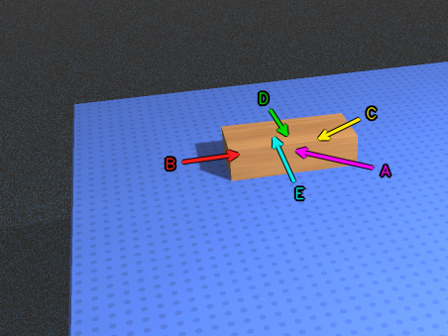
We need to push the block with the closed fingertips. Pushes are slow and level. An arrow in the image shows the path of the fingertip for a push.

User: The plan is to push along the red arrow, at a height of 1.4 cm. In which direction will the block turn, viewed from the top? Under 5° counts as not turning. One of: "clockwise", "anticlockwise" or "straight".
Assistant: straight

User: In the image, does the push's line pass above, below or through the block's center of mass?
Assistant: Through it

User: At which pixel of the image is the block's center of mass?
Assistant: [289, 145]

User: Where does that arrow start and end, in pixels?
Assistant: From [183, 162] to [236, 154]
